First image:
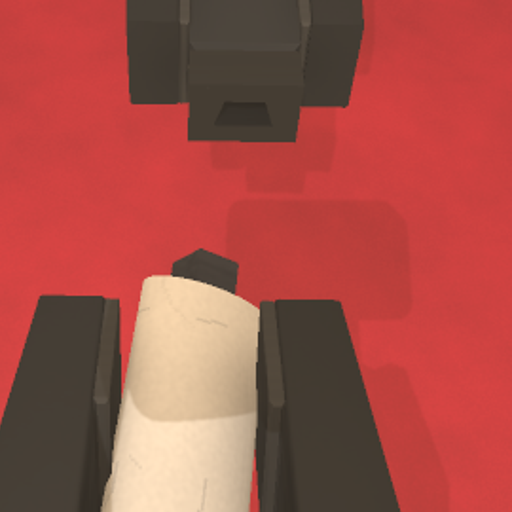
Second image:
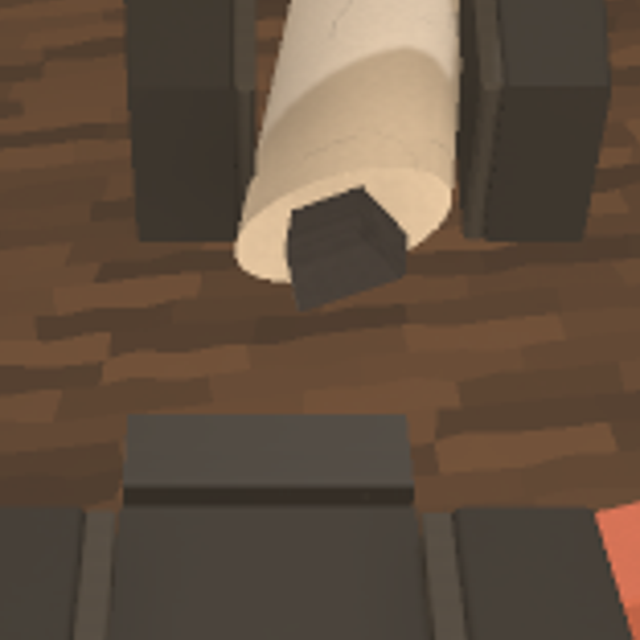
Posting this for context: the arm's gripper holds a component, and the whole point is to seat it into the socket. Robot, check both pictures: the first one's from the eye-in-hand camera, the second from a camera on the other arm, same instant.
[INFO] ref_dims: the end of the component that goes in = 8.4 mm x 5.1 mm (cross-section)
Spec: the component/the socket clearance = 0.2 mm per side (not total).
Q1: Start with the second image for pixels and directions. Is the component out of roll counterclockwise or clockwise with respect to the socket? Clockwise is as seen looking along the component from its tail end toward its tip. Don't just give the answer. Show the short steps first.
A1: Across its tip, its midline runs from (283, 286) to (388, 251)
Matched to the socket, that would run from (277, 265) to (393, 272)
So it's rolled about 26° clockwise
Answer: Clockwise

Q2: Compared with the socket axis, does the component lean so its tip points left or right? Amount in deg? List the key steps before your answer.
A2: Tip at (335, 269)
30 mm back along its center line: (365, 66)
If it were straight, that would be at (322, 68)
The difference has a component of 43.1 px right
At about 12.16 px/mm, that's 43.1 / 12.16 = 3.5 mm
Its tail end leans asin(3.5 / 30) = 7° that way, so its tip points left
Answer: Left, 7°

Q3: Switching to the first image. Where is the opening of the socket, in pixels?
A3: (244, 114)

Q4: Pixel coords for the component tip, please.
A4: (210, 263)

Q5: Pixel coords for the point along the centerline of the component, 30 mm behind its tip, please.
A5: (178, 498)

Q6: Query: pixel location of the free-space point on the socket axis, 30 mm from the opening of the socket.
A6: (249, 296)

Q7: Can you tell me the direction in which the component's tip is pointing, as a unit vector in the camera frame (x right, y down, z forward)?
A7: [0.13, -0.73, 0.67]

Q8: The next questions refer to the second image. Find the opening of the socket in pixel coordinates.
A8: (266, 500)

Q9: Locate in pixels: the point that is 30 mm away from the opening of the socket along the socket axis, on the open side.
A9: (264, 232)

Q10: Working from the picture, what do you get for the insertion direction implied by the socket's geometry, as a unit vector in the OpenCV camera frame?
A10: [-0.02, 0.48, -0.88]

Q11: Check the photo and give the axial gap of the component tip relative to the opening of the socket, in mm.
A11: 25.2 mm

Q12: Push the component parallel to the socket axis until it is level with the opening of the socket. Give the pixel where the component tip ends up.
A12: (349, 501)

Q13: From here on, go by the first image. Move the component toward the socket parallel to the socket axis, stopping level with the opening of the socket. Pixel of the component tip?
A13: (210, 113)
